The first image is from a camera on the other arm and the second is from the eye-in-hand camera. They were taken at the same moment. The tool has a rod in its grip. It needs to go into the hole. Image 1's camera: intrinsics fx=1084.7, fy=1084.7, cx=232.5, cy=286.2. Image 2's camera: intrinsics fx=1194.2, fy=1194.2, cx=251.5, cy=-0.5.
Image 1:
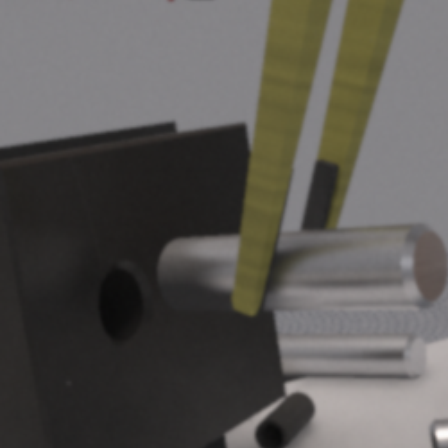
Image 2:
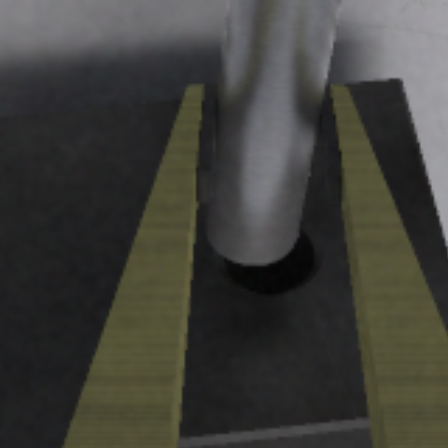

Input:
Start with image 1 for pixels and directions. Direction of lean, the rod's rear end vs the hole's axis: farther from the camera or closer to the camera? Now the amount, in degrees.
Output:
Closer, 7°
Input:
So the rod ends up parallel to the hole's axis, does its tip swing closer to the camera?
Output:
Yes
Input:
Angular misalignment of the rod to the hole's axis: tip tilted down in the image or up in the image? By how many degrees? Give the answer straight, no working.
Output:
Up, 1°
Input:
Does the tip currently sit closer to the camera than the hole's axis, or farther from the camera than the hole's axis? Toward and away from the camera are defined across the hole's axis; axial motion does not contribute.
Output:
Farther
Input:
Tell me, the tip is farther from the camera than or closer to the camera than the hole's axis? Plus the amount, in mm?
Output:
Farther, 2 mm
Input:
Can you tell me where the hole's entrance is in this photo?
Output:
x=126, y=304
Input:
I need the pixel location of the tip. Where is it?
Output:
x=177, y=275
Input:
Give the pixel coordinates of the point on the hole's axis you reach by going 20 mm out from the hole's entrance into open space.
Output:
x=209, y=301
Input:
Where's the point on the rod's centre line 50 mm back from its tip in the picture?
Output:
x=396, y=267
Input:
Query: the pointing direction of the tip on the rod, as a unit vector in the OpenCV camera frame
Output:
[-0.77, 0.02, 0.64]
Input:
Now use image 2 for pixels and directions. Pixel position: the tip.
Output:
x=250, y=232
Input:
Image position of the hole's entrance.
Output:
x=269, y=250
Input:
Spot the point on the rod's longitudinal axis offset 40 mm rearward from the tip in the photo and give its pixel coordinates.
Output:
x=278, y=41
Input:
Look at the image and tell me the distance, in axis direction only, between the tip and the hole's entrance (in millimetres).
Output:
11 mm
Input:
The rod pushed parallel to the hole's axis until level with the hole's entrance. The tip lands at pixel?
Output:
x=253, y=277
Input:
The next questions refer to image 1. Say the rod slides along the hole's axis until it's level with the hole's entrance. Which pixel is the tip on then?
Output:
x=131, y=277
